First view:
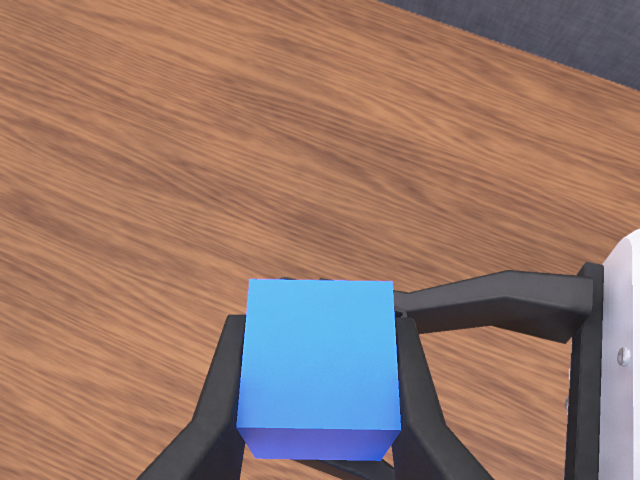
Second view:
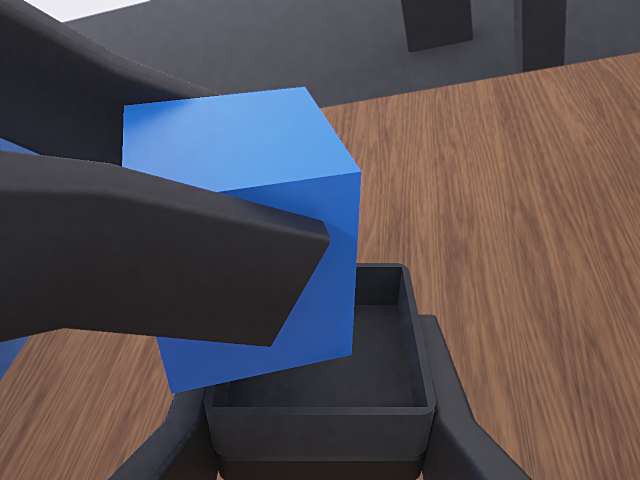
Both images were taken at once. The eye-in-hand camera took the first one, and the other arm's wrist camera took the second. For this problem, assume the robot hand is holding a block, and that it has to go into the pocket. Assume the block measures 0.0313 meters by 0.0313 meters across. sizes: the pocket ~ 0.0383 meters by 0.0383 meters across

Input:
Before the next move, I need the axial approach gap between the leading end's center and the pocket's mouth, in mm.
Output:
7

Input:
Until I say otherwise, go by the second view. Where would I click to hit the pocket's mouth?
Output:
[320, 327]

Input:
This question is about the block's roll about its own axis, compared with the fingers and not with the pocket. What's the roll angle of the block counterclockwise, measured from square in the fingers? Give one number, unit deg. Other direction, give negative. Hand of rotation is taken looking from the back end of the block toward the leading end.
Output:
0

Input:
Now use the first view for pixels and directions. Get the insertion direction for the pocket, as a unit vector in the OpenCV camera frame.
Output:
[-0.01, 0.51, 0.86]

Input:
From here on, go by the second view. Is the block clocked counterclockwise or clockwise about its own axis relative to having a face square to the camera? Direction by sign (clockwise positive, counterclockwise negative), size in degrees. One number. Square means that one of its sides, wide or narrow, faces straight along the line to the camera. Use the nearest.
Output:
-5

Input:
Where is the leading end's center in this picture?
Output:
[249, 311]

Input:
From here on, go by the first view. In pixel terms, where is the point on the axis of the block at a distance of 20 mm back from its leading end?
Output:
[319, 374]

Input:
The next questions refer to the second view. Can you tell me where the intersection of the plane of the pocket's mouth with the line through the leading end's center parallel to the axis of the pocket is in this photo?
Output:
[252, 336]

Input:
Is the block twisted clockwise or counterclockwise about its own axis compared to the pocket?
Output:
Counterclockwise

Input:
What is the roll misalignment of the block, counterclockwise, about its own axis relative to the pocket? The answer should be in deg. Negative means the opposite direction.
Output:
15

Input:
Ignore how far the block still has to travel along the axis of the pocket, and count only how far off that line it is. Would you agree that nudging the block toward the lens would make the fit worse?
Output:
Yes

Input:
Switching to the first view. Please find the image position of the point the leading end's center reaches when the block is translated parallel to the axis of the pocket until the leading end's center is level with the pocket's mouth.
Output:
[319, 403]

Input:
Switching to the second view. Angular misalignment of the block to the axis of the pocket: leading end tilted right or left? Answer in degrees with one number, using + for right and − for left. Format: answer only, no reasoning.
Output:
0

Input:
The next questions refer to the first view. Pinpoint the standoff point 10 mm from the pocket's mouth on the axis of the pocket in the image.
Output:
[324, 342]

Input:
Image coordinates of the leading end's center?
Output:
[319, 396]

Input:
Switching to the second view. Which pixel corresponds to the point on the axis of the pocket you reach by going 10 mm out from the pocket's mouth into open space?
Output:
[320, 291]

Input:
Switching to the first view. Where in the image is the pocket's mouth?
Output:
[324, 354]

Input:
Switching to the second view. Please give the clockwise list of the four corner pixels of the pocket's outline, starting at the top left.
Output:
[237, 267], [402, 267], [428, 407], [211, 407]
